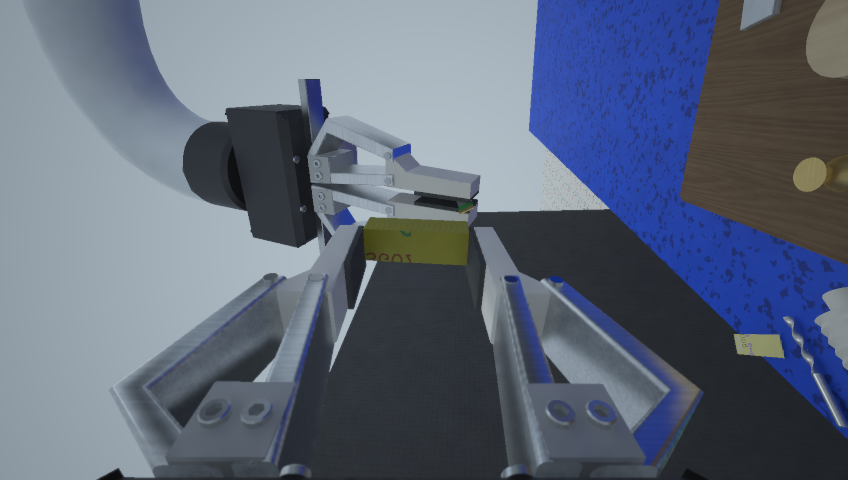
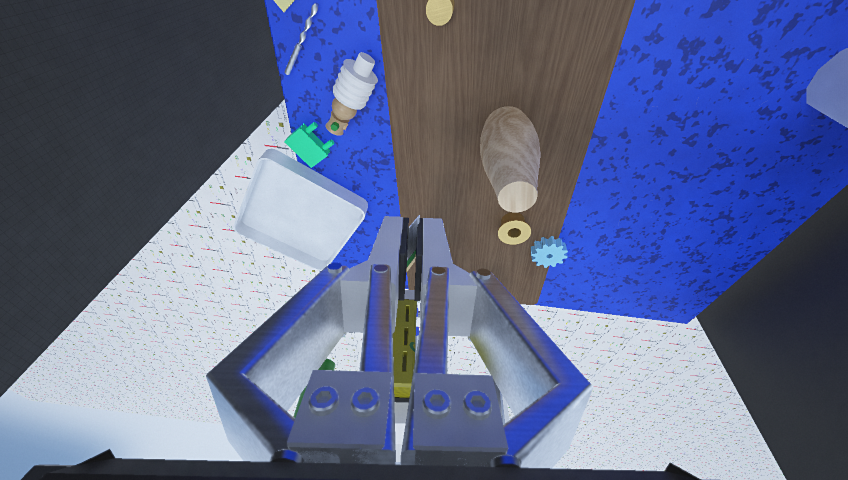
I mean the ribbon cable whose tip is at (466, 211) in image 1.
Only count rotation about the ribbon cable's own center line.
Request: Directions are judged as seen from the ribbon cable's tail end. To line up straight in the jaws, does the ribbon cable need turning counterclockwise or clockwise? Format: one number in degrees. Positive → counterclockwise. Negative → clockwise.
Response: +28.3
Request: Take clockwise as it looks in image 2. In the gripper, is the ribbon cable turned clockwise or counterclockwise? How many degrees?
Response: 28.3° clockwise
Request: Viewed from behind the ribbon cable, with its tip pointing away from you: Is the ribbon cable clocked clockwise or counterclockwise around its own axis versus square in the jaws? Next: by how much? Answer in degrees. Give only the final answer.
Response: 28.3° clockwise
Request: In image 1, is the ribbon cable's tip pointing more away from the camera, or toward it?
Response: toward
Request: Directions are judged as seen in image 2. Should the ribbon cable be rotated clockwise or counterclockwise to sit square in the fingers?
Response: counterclockwise
